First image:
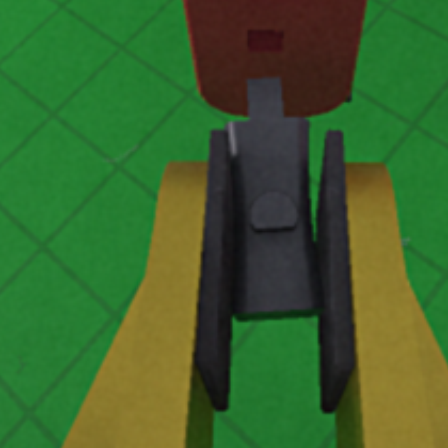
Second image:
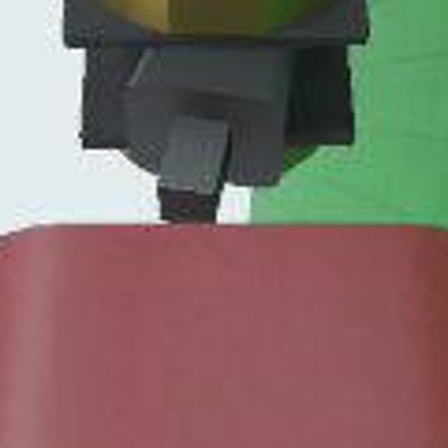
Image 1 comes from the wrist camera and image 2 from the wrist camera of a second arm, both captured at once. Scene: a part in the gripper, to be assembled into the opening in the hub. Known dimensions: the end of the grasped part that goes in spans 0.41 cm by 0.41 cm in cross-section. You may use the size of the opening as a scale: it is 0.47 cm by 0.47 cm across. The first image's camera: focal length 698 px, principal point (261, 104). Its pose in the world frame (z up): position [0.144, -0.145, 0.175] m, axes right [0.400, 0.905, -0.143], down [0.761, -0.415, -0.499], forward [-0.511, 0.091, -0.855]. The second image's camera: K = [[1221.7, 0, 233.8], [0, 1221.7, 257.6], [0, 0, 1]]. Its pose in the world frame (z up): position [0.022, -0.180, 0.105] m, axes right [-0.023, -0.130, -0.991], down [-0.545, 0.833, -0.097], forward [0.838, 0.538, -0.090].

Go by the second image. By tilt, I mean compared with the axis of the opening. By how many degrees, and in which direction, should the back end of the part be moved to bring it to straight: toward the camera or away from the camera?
4°, toward the camera
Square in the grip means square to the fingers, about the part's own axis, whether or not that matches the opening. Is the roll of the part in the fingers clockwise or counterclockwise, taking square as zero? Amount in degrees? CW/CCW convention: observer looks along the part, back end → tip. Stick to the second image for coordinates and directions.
0 deg
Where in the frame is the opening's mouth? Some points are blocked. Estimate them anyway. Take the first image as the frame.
(265, 41)
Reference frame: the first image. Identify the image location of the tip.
(263, 84)
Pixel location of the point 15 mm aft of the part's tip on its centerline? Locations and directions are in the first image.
(271, 201)
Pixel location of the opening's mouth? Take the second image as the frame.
(201, 301)
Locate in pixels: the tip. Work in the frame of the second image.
(185, 207)
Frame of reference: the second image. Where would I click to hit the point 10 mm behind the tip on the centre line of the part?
(212, 107)
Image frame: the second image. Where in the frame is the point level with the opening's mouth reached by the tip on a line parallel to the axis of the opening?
(182, 300)
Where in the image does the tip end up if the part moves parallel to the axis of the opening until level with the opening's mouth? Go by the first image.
(264, 35)
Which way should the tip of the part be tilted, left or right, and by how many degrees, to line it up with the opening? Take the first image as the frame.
Right, 5 degrees
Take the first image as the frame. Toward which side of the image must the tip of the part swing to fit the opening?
Right
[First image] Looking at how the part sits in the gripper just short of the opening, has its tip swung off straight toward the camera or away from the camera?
Its tip has swung 11° toward the camera.
